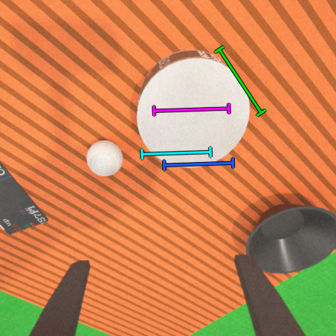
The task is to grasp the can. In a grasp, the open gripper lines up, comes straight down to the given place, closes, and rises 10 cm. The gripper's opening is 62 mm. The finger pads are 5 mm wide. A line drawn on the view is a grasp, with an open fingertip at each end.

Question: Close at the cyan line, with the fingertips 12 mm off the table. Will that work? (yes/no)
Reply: no
